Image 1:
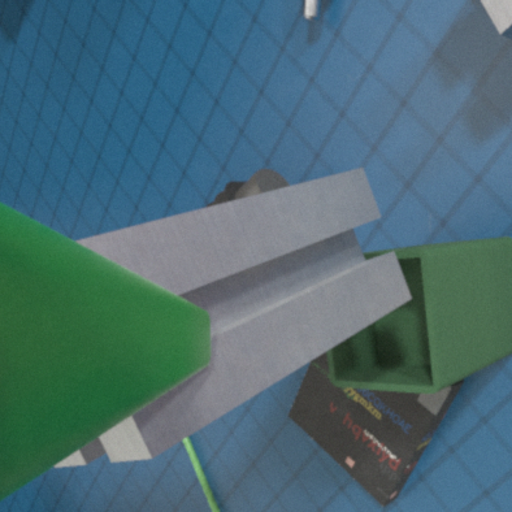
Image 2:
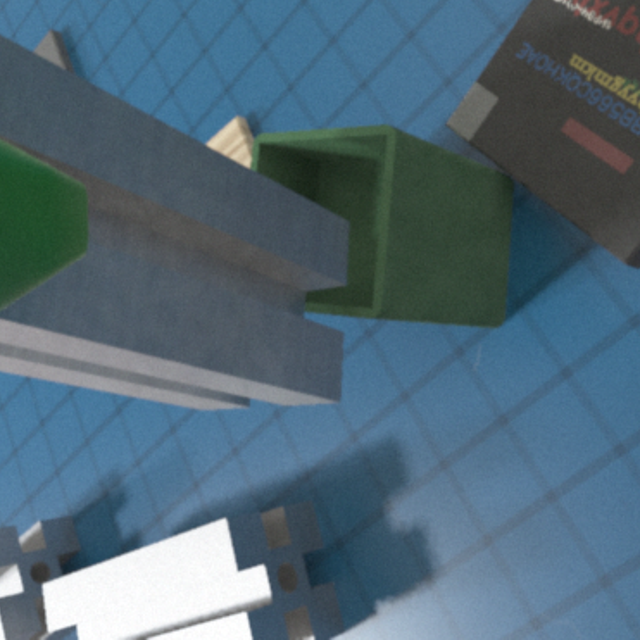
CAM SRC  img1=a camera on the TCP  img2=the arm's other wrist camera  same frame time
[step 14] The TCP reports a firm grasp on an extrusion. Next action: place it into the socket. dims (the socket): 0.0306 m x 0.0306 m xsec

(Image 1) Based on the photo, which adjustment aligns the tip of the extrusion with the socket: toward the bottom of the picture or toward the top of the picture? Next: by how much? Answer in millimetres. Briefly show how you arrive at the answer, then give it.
Tip at [338, 251], socket at [374, 323]
Gap along the axis ≈ 9.0 mm
Pushed straight in, it lands at [362, 248]
Its miss has a component of 75.4 px toward the top of the picture
Scale that way ≈ 4.09 px/mm
Offset = 75.4 / 4.09 = 18.4 mm
Final answer: 18.4 mm down

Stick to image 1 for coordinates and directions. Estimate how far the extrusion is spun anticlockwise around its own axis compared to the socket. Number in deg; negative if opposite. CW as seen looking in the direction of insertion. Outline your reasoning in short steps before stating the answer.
Across its tip, its midline runs from [313, 189] to [361, 311]
Matched to the socket, that would run from [322, 186] to [352, 313]
So it's rolled about 11° anticlockwise
Final answer: 11

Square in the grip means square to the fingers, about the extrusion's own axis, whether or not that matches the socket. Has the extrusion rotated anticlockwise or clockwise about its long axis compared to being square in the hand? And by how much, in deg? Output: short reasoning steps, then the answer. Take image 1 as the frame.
Across its tip, its midline runs from [313, 189] to [361, 311]
Square in the fingers, that would run from [322, 186] to [353, 313]
So it's rolled about 10° anticlockwise
Final answer: 10° anticlockwise

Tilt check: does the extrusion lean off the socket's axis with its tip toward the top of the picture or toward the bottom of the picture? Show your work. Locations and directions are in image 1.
Tip at [338, 251]
30 mm back along its center line: [244, 291]
If it were straight, that would be at [237, 264]
The difference has a component of 27.6 px toward the bottom of the picture
At about 5.23 px/mm, that's 27.6 / 5.23 = 5.3 mm
Its rear end leans asin(5.3 / 30) = 10° that way, so its tip points toward the top of the picture
Final answer: up
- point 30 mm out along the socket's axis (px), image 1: [288, 348]
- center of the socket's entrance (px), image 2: [311, 219]
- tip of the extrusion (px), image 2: [274, 317]
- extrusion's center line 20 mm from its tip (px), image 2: [190, 289]
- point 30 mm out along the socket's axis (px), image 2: [191, 192]
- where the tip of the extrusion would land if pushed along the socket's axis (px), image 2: [307, 320]
